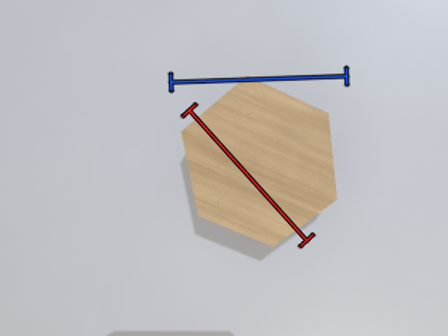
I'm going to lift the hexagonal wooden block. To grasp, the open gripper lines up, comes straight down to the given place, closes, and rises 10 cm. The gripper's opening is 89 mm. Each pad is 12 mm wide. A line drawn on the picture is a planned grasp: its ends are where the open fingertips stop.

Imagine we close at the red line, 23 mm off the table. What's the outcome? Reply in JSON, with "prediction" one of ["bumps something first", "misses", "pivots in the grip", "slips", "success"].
{"prediction": "success"}
